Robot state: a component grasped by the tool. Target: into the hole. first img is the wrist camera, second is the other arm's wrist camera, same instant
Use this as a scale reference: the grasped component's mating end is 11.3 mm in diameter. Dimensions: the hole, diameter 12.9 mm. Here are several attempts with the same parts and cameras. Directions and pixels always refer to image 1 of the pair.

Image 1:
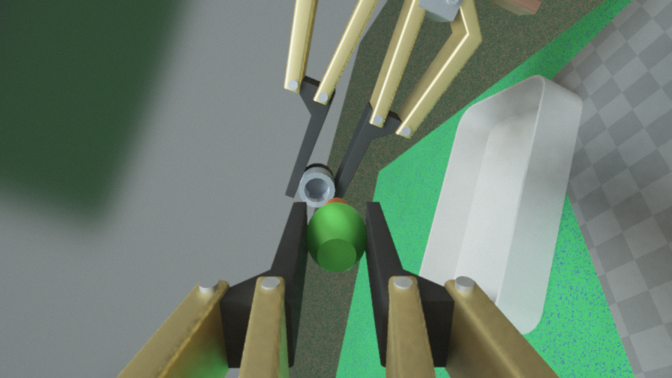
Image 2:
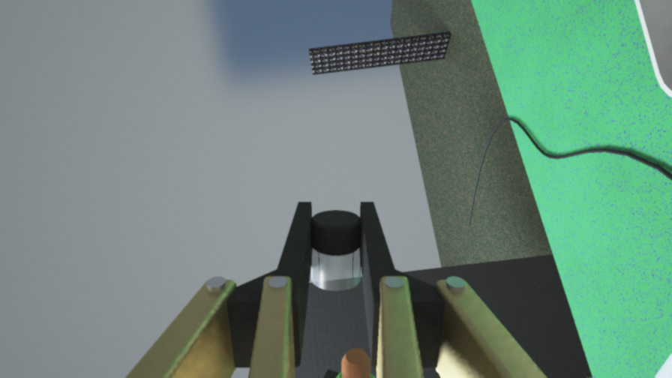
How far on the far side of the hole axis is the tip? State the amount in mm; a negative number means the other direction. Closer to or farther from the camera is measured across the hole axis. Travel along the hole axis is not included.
-1.3
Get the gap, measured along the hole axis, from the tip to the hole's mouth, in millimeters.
30.7

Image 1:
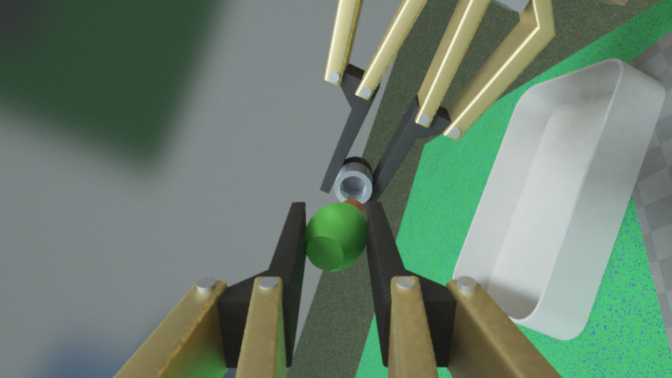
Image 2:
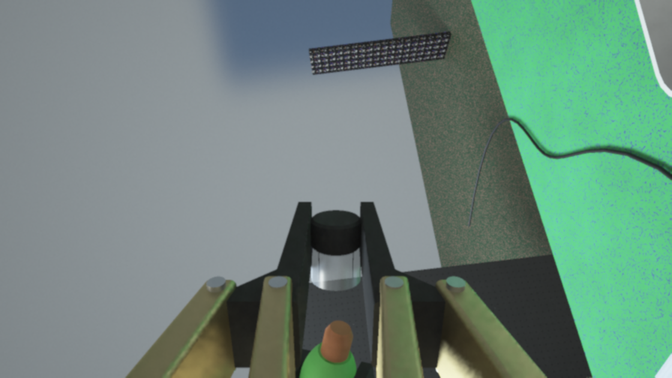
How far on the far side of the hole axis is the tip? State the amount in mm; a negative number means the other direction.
0.5
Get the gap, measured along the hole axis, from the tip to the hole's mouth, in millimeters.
21.3

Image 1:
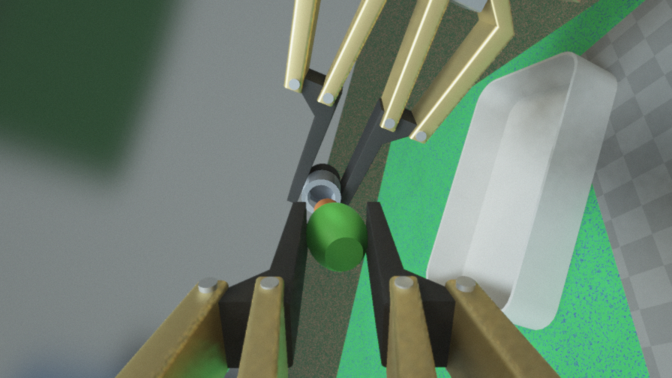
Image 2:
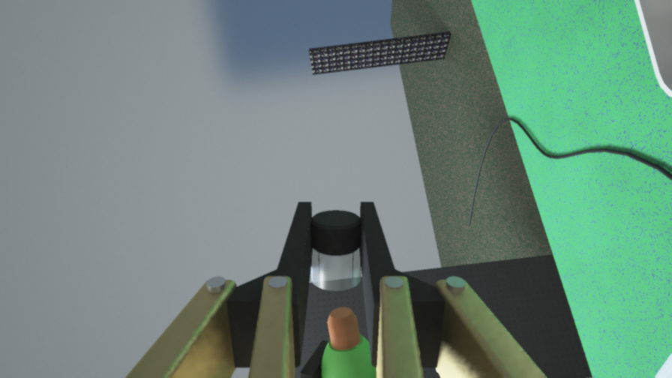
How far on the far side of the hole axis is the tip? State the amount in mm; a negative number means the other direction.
-1.3
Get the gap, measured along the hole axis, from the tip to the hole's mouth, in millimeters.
13.5

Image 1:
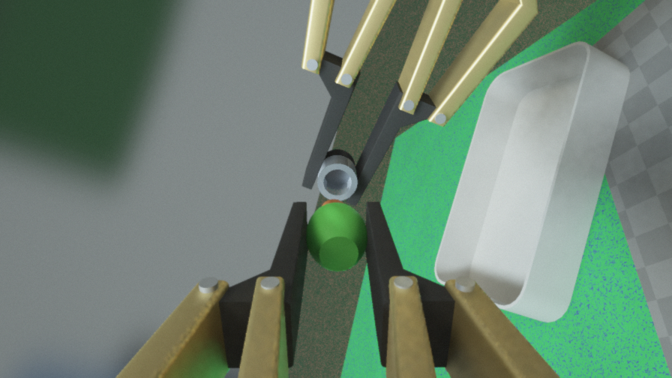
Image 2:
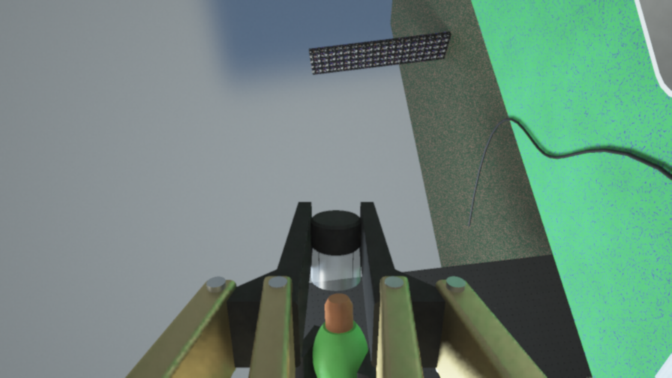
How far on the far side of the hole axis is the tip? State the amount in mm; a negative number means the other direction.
7.1
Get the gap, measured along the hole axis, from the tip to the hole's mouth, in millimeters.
12.9

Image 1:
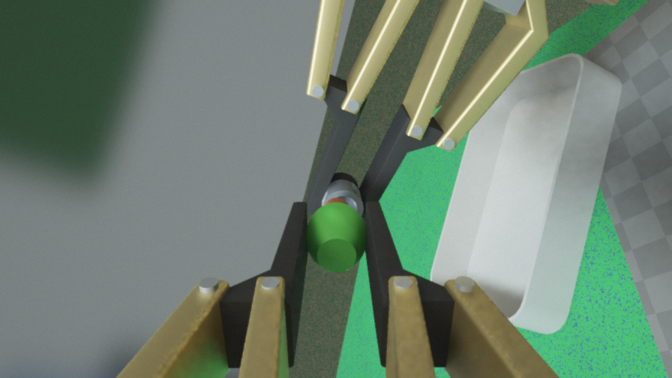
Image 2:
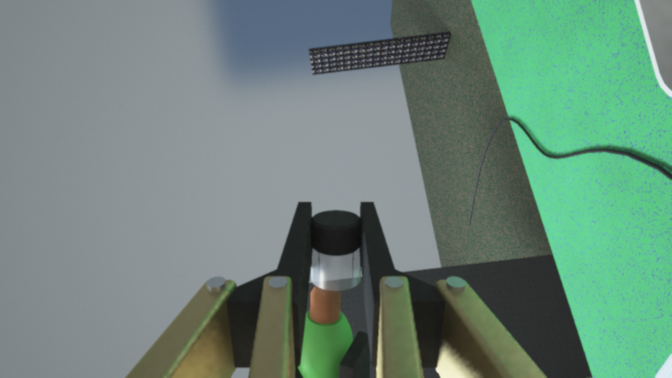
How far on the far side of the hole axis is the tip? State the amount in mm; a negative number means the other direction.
-3.0
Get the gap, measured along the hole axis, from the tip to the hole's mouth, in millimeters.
2.9

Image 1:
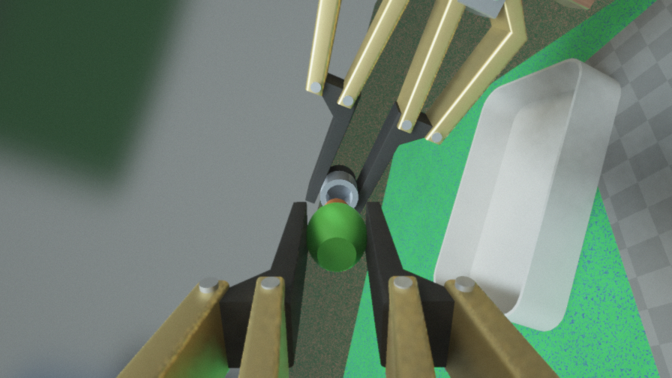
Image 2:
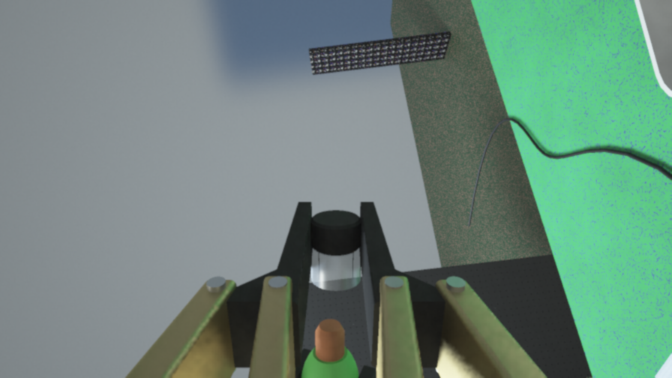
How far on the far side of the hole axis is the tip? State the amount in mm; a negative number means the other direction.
-2.8
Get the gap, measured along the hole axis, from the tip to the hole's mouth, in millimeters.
18.9
